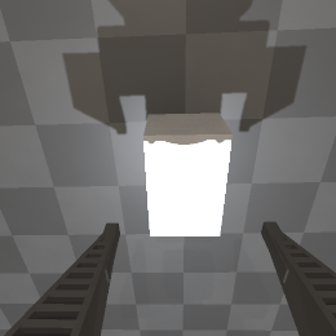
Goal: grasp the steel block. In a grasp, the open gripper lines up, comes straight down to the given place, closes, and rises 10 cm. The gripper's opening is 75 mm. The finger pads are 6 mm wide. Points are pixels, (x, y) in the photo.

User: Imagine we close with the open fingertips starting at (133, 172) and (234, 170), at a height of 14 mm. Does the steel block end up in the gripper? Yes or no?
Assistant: Yes
